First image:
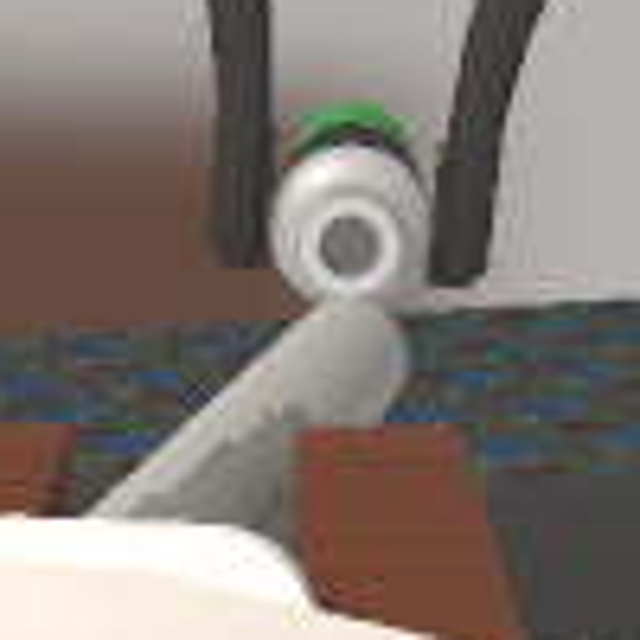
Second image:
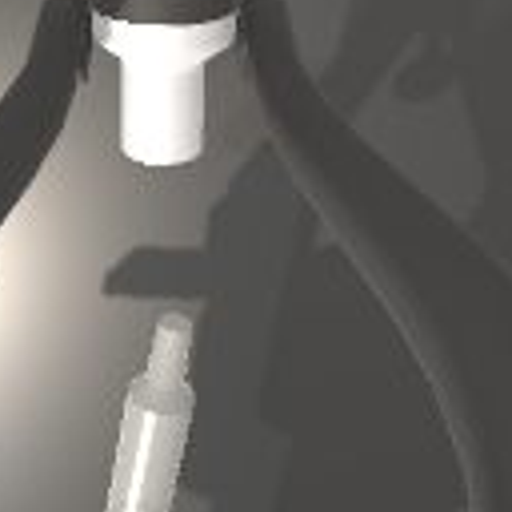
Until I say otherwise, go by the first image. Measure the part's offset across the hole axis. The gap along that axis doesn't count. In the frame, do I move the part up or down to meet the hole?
up

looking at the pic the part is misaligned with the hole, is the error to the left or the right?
to the right

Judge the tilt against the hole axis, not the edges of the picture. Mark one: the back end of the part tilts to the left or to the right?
left

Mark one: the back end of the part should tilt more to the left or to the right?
right

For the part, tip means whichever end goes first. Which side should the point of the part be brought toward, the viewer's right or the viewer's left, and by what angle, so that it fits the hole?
The viewer's left, 8°
